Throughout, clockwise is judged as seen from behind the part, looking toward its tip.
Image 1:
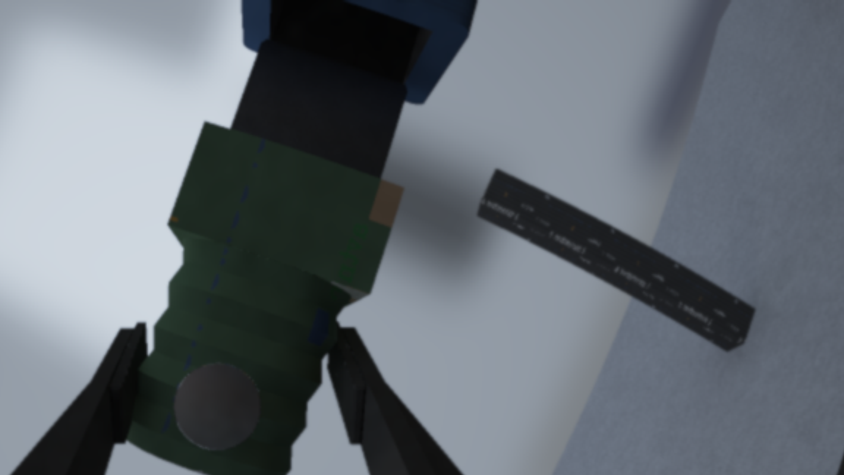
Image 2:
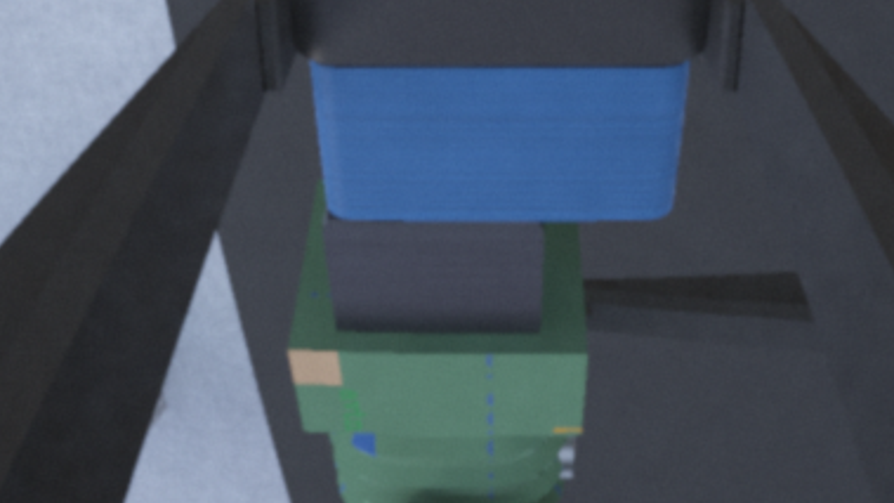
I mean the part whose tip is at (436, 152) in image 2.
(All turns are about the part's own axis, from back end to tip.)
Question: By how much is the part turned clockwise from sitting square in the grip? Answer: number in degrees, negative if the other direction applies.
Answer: -1

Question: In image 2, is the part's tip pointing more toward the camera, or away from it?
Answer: toward

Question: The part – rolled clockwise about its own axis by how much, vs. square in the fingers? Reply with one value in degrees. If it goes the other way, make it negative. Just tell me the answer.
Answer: -1
